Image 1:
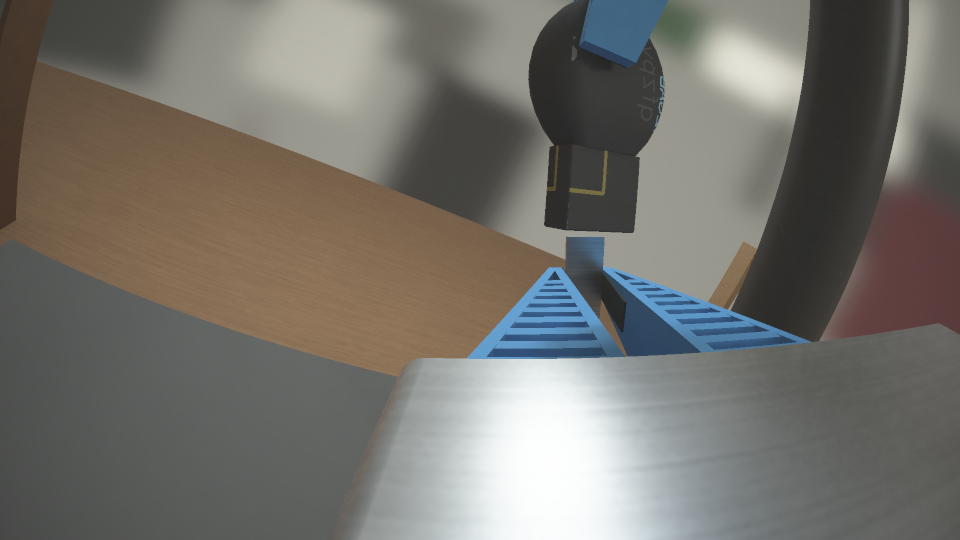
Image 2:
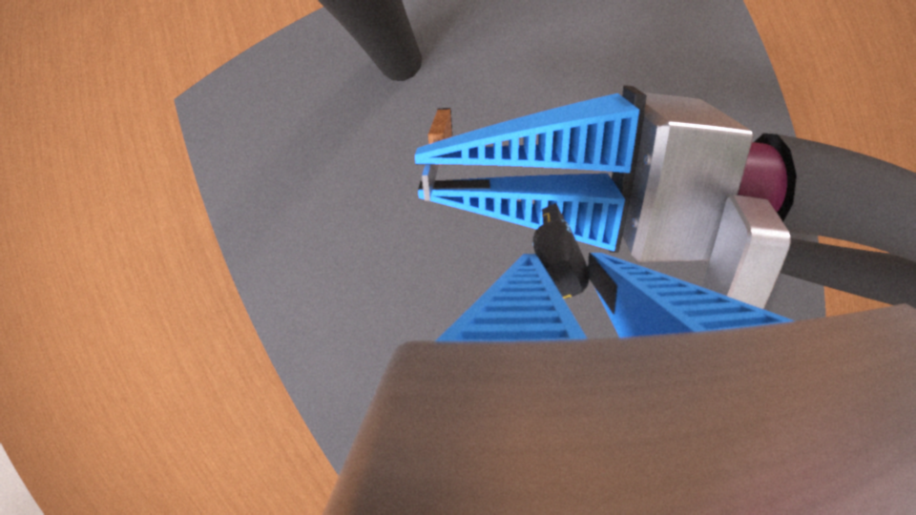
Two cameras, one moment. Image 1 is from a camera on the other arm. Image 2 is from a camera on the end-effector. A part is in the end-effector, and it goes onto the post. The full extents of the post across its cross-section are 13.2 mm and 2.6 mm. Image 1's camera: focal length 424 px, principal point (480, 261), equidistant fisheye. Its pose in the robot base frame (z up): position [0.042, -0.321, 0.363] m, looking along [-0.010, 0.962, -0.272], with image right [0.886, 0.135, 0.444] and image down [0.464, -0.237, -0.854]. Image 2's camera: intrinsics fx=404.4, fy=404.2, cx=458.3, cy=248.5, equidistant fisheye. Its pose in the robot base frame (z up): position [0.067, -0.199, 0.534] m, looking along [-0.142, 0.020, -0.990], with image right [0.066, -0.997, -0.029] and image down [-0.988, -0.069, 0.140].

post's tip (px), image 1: (585, 236)
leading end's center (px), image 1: (590, 229)
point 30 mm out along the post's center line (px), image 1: (586, 147)
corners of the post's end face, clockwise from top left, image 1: (565, 235), (602, 235), (604, 236), (567, 236)
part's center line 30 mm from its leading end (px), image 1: (599, 81)
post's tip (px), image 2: (426, 188)
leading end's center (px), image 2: (556, 222)
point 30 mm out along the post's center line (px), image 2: (416, 222)
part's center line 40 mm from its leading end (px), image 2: (563, 272)
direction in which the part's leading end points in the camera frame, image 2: [0.14, -0.52, 0.84]
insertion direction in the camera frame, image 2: [0.06, -0.58, 0.81]
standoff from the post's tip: 12.1 mm
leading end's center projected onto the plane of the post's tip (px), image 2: (552, 208)
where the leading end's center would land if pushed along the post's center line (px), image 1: (587, 288)
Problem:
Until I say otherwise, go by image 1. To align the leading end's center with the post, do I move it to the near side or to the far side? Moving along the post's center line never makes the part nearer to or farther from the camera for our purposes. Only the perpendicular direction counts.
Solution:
far side
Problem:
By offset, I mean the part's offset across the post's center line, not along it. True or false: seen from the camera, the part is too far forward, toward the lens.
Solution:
True
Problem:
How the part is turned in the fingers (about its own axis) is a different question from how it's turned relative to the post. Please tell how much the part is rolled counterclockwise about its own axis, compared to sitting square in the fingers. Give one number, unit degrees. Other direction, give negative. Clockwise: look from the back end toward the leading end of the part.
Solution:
27
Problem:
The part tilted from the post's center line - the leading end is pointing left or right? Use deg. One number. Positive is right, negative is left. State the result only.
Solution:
-3
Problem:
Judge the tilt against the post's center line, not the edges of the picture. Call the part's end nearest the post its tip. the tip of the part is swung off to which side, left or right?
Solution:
left
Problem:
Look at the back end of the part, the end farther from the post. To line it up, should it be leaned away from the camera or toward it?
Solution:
Toward it
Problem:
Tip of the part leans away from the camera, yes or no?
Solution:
No
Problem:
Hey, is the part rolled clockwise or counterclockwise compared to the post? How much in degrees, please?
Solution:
counterclockwise, 27°
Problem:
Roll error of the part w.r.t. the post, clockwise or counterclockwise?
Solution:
counterclockwise
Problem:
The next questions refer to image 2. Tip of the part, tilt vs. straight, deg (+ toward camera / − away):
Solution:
-4°
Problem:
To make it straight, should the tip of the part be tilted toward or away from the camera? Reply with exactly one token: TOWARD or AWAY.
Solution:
TOWARD
